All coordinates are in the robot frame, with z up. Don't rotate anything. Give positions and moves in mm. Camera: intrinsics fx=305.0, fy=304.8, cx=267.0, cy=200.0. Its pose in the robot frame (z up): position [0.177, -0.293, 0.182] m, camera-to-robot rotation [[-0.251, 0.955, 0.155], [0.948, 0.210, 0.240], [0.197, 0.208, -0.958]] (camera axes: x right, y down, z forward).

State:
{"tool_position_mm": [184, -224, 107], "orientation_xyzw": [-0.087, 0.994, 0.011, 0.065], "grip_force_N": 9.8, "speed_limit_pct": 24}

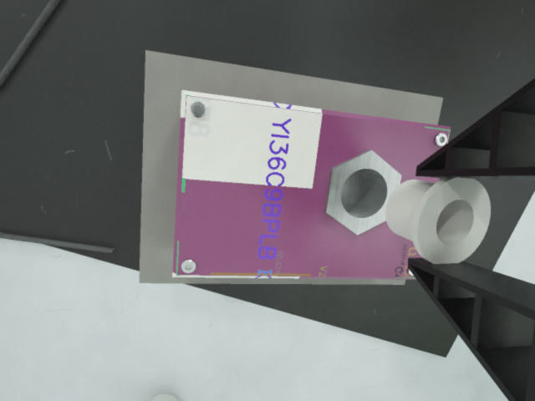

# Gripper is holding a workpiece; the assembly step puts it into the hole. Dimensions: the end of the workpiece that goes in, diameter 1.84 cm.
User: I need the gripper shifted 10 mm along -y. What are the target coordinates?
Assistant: [184, -234, 107]
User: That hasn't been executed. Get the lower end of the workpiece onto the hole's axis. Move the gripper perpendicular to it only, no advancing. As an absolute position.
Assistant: [184, -230, 107]
